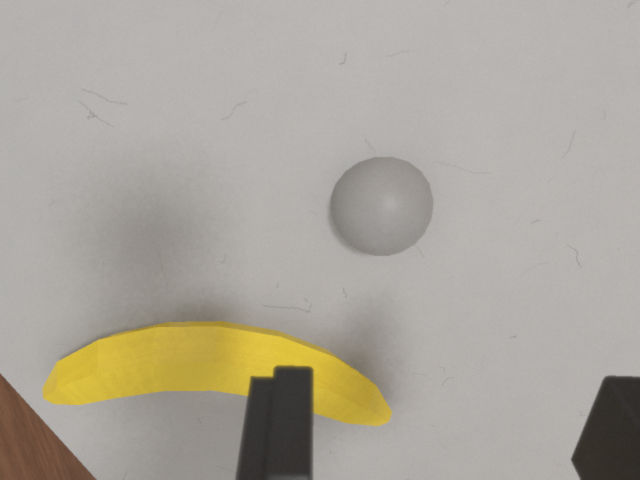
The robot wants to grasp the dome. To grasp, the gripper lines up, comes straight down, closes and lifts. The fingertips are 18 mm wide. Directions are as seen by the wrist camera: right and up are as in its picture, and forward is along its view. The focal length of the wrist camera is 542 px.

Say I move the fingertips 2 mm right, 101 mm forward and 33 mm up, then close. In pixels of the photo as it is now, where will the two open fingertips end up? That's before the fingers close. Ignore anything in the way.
(320, 232) and (453, 237)

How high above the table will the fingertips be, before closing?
2 mm

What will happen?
It's held firmly, and lifts cleanly.

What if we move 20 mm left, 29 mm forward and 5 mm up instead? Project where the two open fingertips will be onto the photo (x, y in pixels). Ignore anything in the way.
(223, 349) and (433, 355)

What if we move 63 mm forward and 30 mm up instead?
(314, 237) and (479, 244)

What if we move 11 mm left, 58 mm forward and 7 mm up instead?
(274, 319) and (444, 325)

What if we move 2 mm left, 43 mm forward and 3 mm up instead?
(306, 347) and (493, 353)

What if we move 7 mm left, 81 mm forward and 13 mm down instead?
(292, 373) and (440, 378)

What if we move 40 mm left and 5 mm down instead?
(78, 440) and (355, 447)
